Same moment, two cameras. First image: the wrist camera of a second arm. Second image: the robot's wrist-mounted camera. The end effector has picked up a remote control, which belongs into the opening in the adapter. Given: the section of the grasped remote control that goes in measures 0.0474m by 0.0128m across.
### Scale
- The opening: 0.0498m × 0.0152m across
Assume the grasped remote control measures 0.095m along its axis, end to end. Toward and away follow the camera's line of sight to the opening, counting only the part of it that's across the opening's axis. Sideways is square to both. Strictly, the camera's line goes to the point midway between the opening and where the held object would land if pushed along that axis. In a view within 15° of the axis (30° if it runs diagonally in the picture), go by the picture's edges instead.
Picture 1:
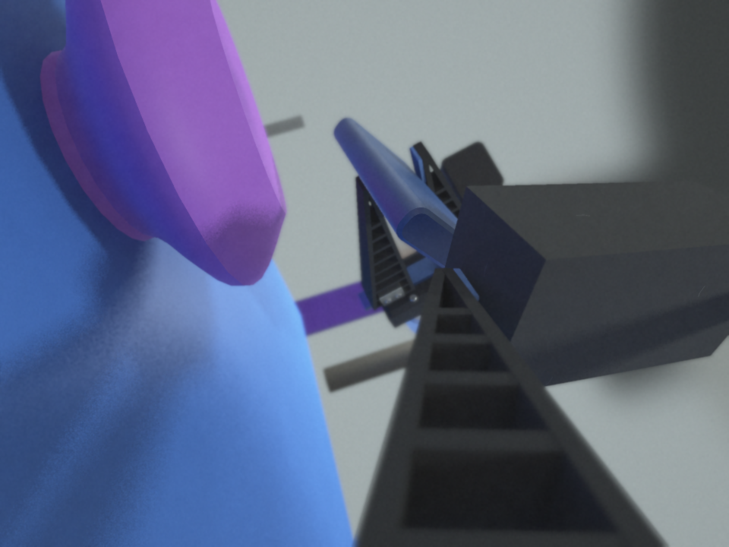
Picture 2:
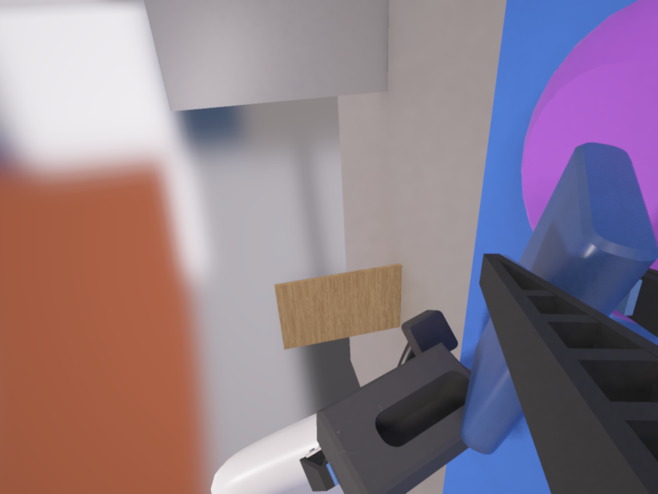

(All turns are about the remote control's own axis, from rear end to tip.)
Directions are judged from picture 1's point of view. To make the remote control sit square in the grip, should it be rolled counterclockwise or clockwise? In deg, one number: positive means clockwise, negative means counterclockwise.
+25
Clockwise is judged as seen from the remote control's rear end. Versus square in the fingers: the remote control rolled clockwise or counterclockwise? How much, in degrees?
clockwise, 25°
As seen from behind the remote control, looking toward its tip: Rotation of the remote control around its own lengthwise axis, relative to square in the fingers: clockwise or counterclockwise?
clockwise
